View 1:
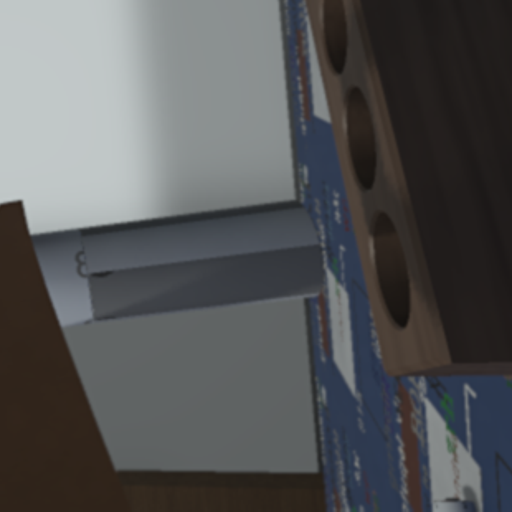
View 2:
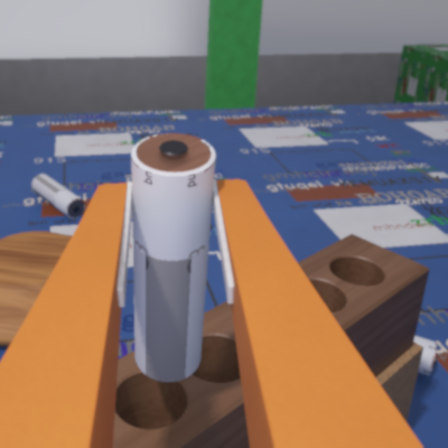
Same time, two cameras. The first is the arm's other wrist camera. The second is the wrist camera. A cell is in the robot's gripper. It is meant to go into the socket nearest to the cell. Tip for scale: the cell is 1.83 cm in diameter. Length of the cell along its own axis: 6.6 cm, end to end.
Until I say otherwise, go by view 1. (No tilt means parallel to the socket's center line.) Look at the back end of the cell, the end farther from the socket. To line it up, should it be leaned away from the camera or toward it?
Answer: Away

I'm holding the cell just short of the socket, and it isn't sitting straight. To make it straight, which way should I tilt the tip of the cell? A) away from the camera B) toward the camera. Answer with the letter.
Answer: B

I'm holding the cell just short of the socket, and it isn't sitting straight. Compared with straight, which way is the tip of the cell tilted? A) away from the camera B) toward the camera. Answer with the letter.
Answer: A

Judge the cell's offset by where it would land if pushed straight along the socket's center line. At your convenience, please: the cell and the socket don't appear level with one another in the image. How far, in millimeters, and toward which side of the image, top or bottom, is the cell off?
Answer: Toward the top, 4.8 mm

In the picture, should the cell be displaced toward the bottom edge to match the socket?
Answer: Yes

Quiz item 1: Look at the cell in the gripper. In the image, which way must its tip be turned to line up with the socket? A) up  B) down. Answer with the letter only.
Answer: B

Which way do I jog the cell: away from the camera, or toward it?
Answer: away

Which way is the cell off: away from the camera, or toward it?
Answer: toward

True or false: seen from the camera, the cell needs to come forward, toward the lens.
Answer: False
